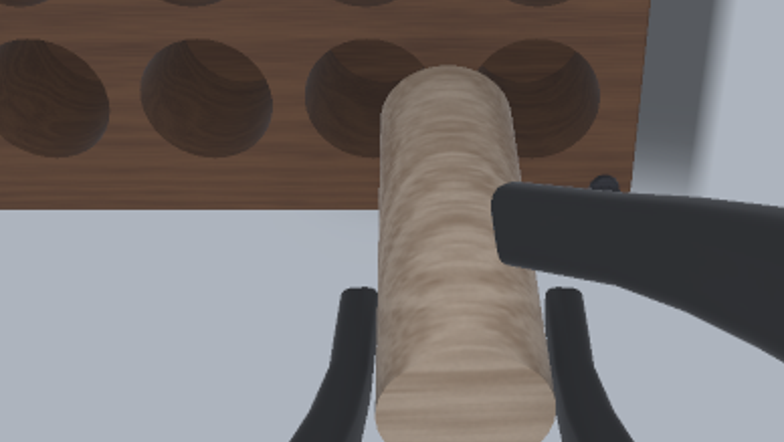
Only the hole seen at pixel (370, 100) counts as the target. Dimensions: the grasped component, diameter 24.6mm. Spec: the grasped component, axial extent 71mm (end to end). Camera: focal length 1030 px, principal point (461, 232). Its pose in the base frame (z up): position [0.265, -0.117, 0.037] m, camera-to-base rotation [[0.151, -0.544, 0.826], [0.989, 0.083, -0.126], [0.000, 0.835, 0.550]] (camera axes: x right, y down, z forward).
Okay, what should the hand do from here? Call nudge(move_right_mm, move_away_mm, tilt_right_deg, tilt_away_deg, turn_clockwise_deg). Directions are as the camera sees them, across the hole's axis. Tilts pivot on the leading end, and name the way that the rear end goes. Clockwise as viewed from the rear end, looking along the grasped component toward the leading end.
nudge(-14.5, -1.4, -4, -6, 0)
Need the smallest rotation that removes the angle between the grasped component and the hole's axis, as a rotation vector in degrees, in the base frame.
[-1, -7, 3]
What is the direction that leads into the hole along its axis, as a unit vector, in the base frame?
[0.99, -0.15, 0.00]
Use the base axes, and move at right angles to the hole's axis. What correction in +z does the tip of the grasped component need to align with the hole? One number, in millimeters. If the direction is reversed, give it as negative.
-3.0
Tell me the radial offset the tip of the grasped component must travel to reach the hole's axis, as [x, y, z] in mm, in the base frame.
[-2.1, -14.1, -3.0]
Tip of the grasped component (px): (446, 122)
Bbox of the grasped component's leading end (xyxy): [380, 65, 510, 174]
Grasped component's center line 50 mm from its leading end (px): (458, 308)
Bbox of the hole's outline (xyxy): [304, 39, 435, 157]
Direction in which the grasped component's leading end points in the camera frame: [-0.05, -0.64, 0.76]
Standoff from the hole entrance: 3.0 mm
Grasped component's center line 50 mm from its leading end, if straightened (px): (441, 278)
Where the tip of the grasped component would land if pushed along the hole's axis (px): (446, 114)
